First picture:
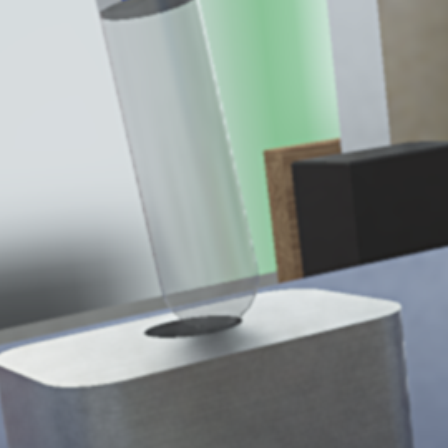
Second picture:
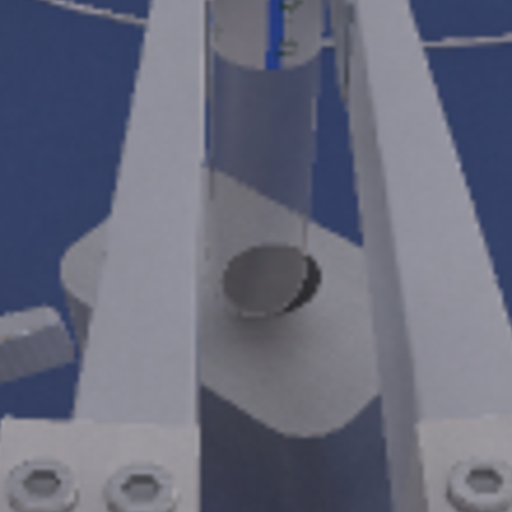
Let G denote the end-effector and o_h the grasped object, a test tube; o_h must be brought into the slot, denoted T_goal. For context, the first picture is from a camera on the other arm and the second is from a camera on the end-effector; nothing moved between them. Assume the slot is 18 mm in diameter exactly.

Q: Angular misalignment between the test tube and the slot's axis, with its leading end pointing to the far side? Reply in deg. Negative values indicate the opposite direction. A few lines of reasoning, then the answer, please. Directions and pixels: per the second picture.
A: Leading end at (253, 304)
50 mm back along its center line: (264, 77)
If it were straight, that would be at (229, 104)
The difference has a component of 27.3 px to the far side
At about 4.06 px/mm, that's 27.3 / 4.06 = 6.7 mm
Its upper end leans asin(6.7 / 50) = 8° that way, so its leading end points to the near side
Final answer: -8
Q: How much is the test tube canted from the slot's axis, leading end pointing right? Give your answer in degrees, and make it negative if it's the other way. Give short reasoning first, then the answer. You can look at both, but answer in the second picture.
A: Leading end at (253, 304)
50 mm back along its center line: (264, 77)
If it were straight, that would be at (229, 104)
The difference has a component of 38.5 px right
At about 6.33 px/mm, that's 38.5 / 6.33 = 6.1 mm
Its upper end leans asin(6.1 / 50) = 7° that way, so its leading end points left
Final answer: -7
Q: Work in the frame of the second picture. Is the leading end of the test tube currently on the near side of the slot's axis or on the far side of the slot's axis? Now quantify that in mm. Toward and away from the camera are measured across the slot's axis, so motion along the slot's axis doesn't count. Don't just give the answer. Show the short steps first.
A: The second picture: leading end at (253, 304), slot at (271, 278)
The first picture: leading end at (220, 326), slot at (193, 326)
Let g be the gap along the axis, d the offset away from the second picture's camera, and s the offset to the right in the second picture
s ≈ -3.8 mm
In the second picture it looks -4.3 mm out along the axis: 0.65 g + 0.76 d + 0.01 s = -4.3
In the first picture it looks -0.6 mm out along the axis: 0.98 g + 0.06 d + 0.18 s = -0.6
Solving: g = 0.5 mm, d = -6.0 mm
Final answer: near side, 6.0 mm
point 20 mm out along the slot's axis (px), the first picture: (178, 216)
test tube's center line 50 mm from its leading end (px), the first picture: (157, 45)
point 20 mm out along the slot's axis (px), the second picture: (263, 206)
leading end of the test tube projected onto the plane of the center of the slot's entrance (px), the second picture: (253, 305)
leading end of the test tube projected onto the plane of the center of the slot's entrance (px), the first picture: (220, 328)
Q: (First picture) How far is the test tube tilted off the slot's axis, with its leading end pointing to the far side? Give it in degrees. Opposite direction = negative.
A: -9
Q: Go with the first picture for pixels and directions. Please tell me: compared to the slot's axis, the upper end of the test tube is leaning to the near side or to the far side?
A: far side
